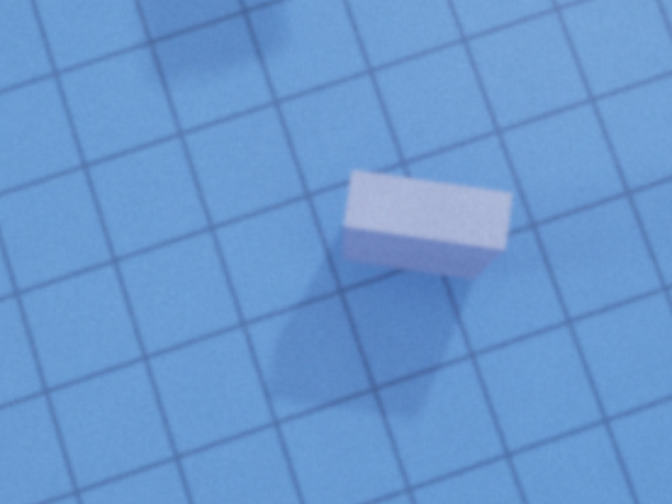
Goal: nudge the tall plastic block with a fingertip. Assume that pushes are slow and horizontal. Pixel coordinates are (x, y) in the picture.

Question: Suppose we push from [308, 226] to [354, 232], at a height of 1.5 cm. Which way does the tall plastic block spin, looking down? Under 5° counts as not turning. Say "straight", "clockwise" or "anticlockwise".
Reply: straight
